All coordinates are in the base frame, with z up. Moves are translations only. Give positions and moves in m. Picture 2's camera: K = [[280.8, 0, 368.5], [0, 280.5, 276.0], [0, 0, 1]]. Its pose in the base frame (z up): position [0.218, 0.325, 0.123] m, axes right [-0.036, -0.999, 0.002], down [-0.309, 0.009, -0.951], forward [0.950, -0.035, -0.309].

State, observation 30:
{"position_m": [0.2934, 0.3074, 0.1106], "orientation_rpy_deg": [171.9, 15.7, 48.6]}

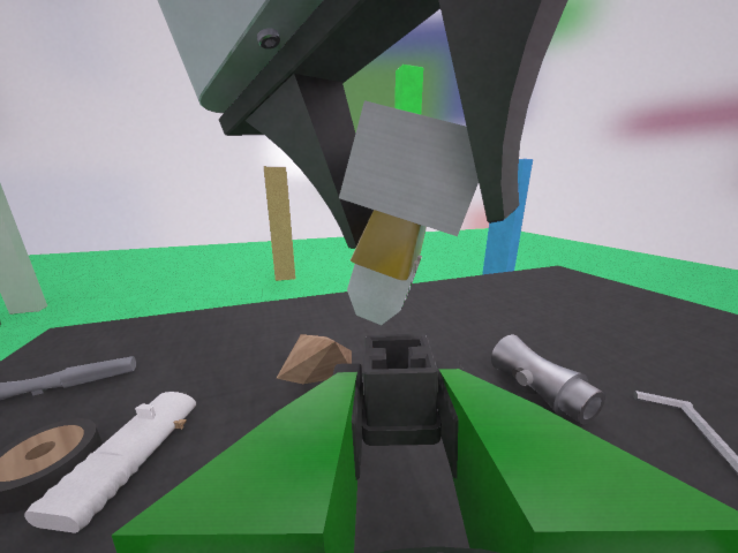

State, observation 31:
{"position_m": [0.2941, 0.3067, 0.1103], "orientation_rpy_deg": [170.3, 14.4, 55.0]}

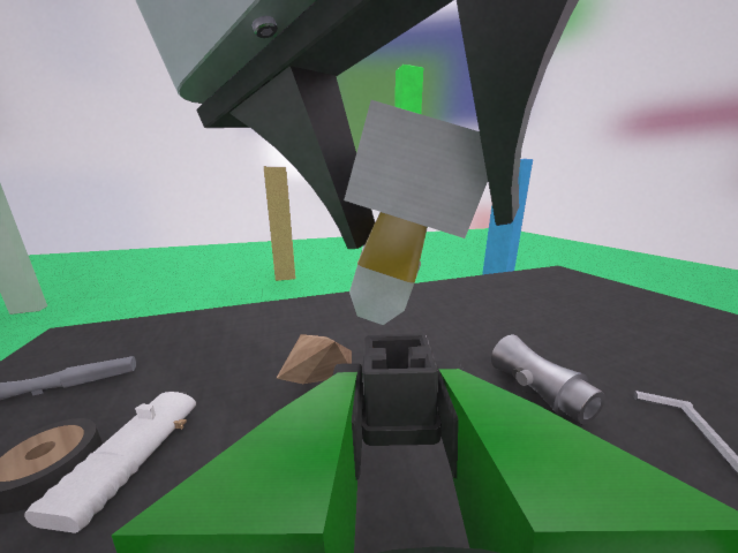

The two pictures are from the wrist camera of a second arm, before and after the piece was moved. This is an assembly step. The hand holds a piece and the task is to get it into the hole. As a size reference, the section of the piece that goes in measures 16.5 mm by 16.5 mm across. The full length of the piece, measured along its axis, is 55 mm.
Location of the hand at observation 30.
[0.2934, 0.3074, 0.1106]
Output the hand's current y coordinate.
0.3067
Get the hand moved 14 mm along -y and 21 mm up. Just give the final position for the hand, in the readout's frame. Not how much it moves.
[0.2941, 0.2927, 0.1313]
